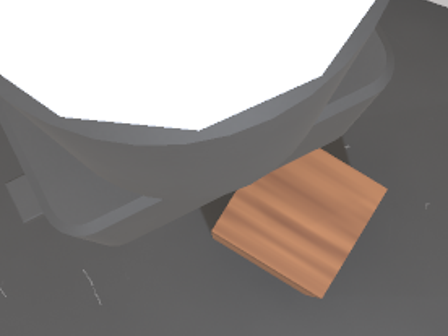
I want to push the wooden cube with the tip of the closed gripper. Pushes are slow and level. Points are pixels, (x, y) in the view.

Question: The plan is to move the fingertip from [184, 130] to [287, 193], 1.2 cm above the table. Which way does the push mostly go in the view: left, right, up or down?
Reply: right

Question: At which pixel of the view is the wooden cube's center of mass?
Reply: [292, 215]

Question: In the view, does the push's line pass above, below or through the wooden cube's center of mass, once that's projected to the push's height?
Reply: Above it

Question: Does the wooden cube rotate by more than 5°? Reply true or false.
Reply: true
